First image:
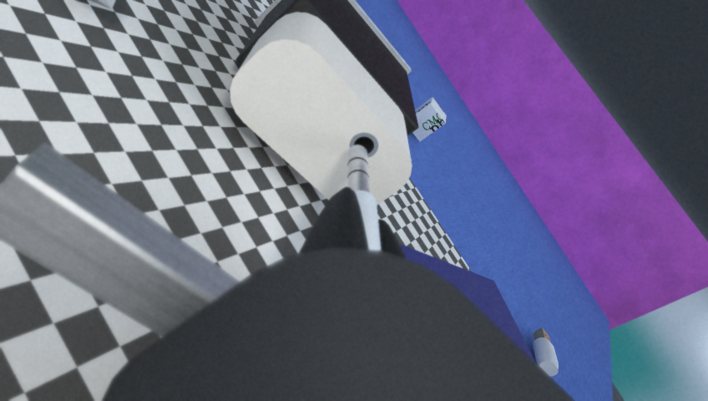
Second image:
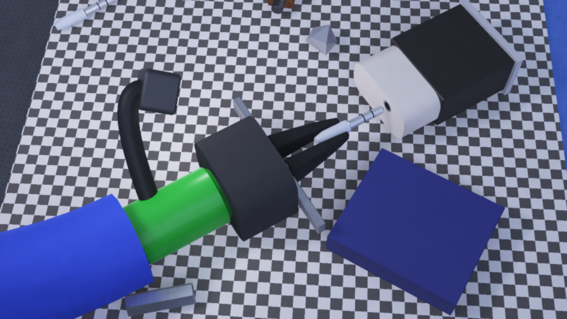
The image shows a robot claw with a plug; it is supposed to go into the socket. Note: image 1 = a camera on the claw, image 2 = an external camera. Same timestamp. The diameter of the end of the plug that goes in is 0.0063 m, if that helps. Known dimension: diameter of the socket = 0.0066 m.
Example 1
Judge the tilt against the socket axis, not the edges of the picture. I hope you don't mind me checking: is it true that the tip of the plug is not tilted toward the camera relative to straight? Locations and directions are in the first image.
Yes

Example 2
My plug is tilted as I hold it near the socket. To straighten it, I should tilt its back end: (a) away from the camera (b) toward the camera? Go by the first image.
a

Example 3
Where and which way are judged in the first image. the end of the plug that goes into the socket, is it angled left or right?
left

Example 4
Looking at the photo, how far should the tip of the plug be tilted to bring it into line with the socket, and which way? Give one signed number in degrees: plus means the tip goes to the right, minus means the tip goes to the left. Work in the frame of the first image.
1.5°

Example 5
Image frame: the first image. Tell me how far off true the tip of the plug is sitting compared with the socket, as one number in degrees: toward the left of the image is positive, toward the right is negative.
1.5°

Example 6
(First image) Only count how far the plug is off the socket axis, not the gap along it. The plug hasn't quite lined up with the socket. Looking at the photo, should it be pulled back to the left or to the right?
It should be pulled back to the right.

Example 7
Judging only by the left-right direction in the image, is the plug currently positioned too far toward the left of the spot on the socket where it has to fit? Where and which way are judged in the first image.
Yes

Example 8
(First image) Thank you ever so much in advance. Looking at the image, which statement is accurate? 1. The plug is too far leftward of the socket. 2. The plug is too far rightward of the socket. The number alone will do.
1
